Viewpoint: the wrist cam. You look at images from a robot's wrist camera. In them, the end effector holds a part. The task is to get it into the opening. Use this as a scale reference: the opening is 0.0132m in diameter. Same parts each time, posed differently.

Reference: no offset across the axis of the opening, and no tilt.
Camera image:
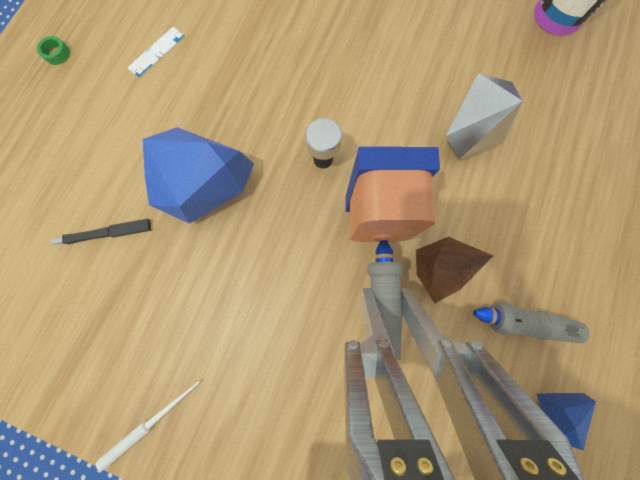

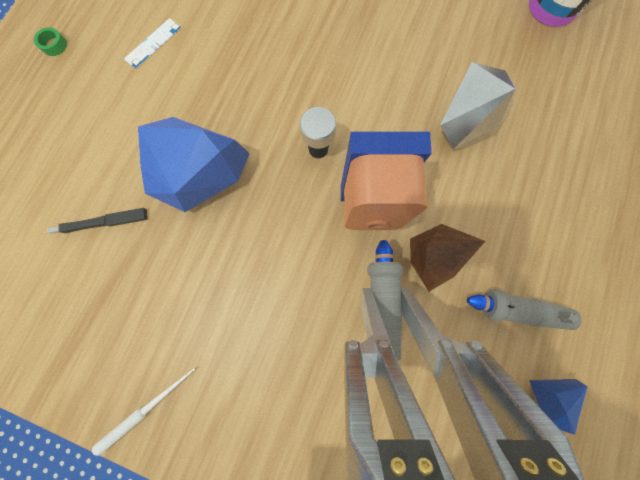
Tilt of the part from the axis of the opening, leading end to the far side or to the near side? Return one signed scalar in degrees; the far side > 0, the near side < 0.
0

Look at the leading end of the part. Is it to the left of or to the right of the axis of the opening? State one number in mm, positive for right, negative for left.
4

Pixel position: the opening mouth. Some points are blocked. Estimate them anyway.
(377, 226)

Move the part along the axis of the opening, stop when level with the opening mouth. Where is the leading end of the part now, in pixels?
(383, 226)

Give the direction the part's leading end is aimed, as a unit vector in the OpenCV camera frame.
[0.00, -0.99, 0.17]

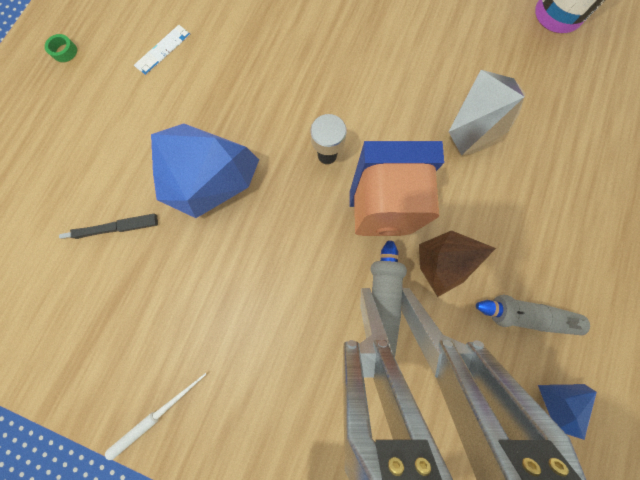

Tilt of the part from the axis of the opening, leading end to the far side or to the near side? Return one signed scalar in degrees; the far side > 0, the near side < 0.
4

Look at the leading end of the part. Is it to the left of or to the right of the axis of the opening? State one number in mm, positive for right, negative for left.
2

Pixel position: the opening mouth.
(387, 233)

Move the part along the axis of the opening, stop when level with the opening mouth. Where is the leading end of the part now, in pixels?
(389, 232)

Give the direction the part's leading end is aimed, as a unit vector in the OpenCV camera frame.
[0.12, -0.97, 0.21]

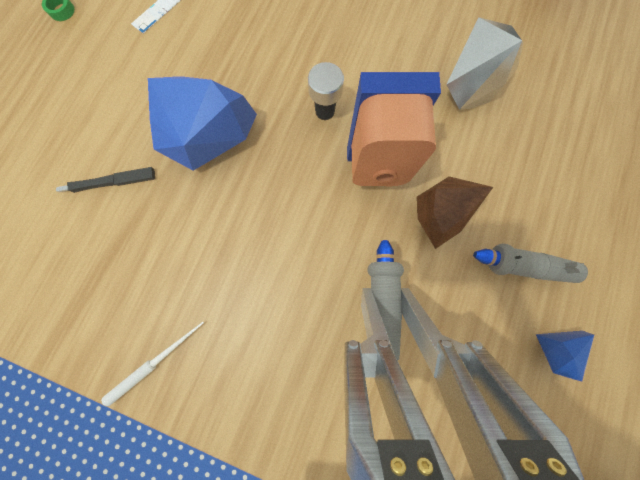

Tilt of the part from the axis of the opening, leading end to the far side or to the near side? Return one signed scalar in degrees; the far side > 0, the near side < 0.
0

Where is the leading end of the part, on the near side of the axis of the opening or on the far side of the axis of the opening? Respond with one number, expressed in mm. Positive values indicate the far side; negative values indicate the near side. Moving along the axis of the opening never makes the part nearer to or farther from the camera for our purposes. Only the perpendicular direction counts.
5

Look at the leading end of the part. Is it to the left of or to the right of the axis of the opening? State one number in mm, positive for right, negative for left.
-2

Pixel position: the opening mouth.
(385, 177)

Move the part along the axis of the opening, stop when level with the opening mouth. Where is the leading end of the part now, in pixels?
(382, 180)

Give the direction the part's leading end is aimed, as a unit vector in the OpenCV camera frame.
[0.02, -0.98, 0.17]

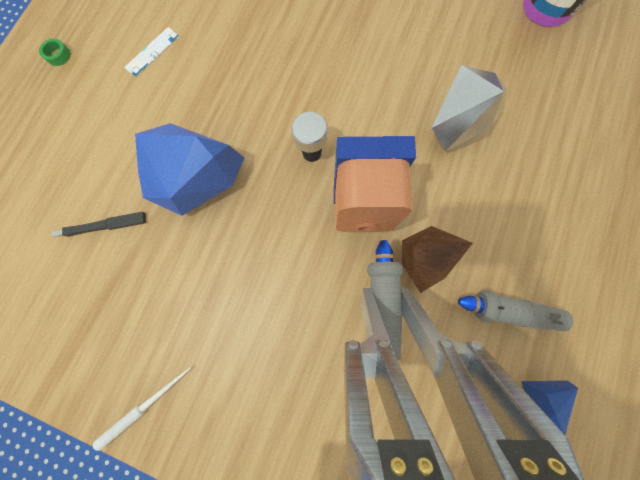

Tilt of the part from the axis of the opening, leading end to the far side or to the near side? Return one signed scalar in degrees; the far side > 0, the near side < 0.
0

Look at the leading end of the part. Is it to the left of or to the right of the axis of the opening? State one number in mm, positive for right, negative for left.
12

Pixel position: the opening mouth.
(366, 228)

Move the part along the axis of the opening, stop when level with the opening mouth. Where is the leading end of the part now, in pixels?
(383, 227)

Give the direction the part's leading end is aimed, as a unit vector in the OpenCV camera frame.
[0.00, -0.99, 0.17]

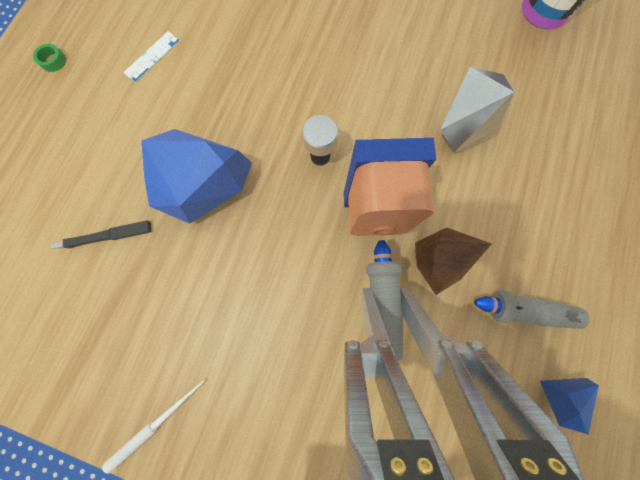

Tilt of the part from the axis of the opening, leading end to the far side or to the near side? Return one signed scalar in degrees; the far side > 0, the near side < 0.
0

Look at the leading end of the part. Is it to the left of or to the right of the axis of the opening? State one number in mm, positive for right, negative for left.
-2

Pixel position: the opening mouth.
(382, 232)

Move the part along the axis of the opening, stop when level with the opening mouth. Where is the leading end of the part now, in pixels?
(380, 232)

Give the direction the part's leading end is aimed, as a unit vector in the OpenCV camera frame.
[-0.03, -0.98, 0.18]
